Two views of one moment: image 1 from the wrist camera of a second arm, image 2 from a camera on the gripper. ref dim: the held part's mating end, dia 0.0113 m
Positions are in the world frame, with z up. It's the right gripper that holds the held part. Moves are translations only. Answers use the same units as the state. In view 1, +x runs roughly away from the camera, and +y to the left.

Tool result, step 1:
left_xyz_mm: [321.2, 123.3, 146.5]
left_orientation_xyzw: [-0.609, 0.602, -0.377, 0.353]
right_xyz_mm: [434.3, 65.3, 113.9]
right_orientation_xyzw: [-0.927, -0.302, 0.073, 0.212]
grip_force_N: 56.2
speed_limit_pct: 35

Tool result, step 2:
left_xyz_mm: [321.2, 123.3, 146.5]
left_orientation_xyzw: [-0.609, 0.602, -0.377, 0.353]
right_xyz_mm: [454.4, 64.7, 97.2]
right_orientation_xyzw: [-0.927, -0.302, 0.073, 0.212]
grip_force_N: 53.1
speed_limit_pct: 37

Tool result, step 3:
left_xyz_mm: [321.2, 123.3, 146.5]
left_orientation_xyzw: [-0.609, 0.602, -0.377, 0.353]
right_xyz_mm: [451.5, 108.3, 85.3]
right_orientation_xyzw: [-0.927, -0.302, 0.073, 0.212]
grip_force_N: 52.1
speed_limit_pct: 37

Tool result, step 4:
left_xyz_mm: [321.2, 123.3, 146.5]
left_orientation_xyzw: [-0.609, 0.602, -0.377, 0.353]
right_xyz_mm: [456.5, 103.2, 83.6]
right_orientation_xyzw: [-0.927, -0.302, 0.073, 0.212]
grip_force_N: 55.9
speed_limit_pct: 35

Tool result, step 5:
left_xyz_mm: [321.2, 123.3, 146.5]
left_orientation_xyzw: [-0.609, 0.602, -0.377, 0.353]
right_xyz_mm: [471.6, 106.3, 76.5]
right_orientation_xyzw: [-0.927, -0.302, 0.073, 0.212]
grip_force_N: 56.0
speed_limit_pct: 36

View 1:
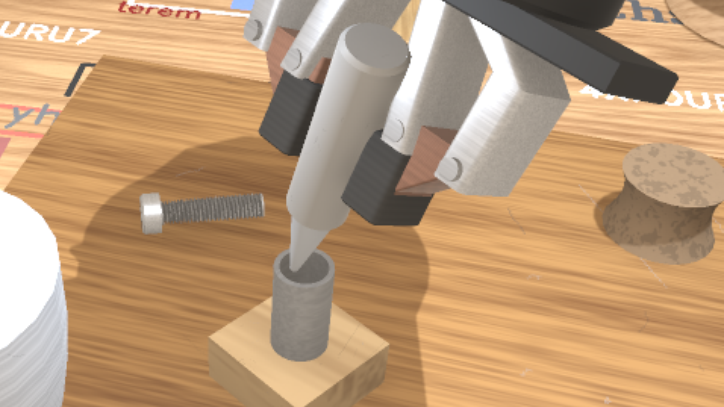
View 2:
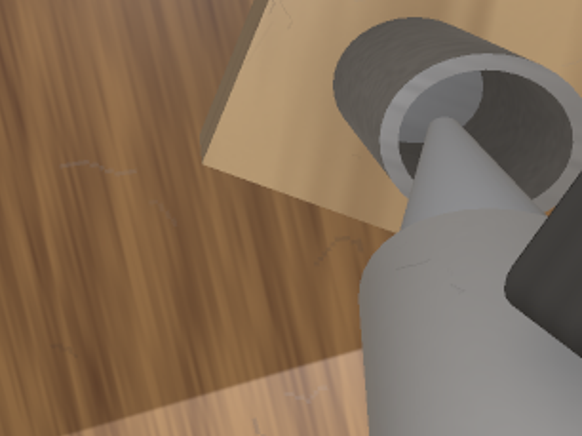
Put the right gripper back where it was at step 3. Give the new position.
[451.5, 108.3, 85.3]
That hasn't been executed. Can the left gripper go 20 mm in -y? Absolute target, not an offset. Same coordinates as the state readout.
[321.2, 103.3, 146.5]
